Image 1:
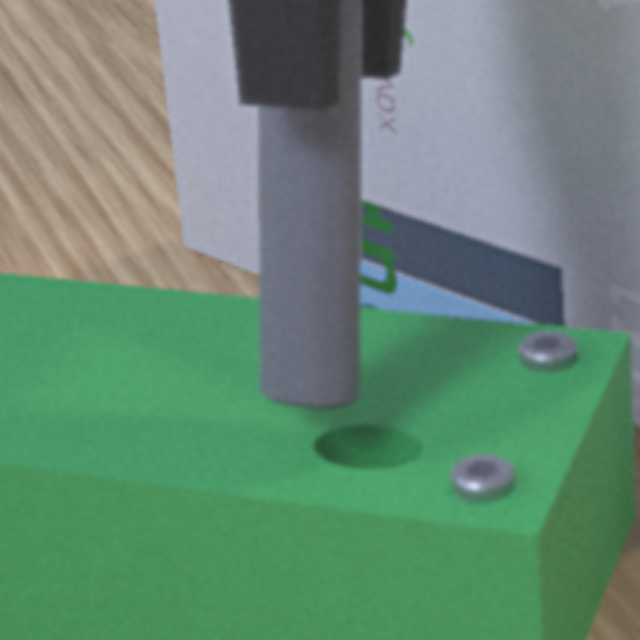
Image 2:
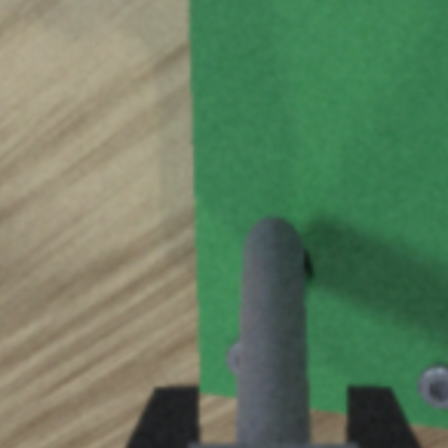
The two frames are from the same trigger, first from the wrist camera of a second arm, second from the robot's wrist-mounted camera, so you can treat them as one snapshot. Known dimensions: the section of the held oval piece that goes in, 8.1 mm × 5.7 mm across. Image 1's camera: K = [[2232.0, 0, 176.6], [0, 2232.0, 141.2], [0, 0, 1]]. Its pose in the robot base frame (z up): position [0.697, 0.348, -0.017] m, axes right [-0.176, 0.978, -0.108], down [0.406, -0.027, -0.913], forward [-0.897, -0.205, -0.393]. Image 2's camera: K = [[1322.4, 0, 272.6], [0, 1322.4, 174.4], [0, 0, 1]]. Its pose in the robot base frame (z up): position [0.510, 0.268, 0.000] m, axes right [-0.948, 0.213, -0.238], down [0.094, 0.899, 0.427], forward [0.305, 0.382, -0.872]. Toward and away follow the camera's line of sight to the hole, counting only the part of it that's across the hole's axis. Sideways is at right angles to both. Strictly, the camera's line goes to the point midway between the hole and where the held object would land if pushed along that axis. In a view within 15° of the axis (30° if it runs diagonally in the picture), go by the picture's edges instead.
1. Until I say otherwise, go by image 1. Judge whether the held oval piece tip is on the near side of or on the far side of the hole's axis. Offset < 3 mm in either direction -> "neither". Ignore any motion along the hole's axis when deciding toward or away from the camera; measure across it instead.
neither

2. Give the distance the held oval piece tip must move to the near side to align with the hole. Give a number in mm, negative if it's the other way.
2

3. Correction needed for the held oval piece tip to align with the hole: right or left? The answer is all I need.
Right

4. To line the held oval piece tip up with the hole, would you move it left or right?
Right

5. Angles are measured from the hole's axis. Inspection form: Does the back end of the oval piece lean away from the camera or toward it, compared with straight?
The back end leans 13° away from the camera.

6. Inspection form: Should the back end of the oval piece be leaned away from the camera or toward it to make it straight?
The back end should be leaned 13° toward the camera.

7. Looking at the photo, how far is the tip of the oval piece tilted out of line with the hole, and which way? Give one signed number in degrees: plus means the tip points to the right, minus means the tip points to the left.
-5°

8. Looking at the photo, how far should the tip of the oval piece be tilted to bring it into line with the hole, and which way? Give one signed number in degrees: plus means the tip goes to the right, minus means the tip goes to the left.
5°
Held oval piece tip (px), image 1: [309, 399]
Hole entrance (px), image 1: [367, 446]
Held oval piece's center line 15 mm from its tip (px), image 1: [309, 210]
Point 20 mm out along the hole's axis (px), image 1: [347, 214]
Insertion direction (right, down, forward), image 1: [0.11, 0.91, 0.39]
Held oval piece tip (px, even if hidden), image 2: [273, 251]
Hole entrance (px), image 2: [282, 273]
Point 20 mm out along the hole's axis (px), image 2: [227, 389]
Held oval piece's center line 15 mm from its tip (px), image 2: [273, 340]
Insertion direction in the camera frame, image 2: [0.24, -0.43, 0.87]
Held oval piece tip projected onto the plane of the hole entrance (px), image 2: [282, 233]
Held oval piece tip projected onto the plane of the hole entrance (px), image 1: [313, 440]

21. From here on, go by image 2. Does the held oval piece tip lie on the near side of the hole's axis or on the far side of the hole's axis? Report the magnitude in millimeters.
4 mm to the near side

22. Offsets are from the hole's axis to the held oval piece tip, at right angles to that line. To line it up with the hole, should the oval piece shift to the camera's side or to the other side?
the other side
